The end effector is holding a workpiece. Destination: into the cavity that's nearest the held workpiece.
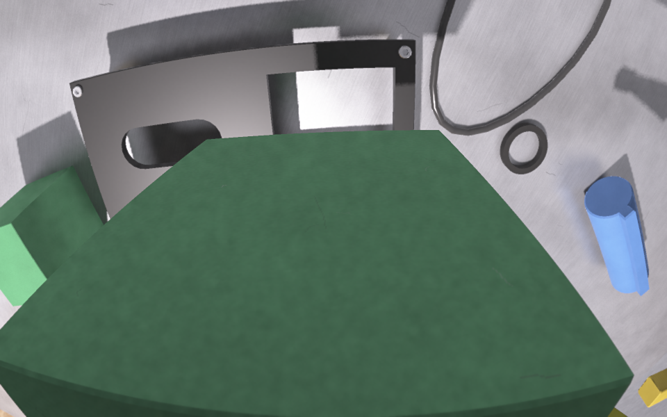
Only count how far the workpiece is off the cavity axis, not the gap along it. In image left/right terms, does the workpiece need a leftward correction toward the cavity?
No

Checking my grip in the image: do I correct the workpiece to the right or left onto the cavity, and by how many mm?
Right, 6 mm

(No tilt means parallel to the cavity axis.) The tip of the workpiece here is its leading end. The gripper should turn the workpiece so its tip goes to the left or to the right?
So the tip goes to the left.

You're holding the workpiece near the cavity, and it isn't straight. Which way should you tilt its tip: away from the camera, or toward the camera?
toward

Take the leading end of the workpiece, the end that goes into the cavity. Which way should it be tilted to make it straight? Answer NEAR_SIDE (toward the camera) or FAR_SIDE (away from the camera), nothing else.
NEAR_SIDE

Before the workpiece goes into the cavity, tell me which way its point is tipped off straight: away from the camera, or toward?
Away
